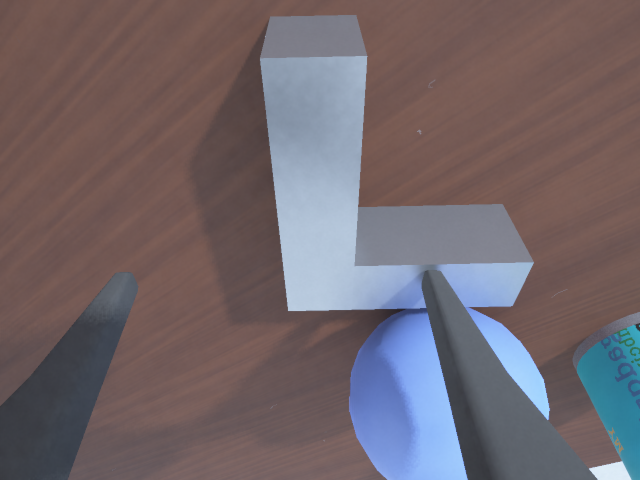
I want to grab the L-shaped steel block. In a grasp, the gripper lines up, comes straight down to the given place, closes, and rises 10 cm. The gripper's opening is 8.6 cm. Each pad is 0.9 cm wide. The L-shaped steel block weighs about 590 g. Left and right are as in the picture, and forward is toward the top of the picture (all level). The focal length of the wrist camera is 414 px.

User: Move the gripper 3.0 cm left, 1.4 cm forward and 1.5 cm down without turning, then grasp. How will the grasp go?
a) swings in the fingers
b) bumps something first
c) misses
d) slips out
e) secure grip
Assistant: b

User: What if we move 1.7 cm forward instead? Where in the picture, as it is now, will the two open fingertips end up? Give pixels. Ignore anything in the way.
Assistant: [115, 237] and [433, 235]

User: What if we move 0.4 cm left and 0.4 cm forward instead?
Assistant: [117, 270] and [412, 268]

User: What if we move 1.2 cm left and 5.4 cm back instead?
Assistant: [147, 373] and [368, 370]

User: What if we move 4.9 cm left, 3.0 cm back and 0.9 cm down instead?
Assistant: [32, 318] and [270, 316]
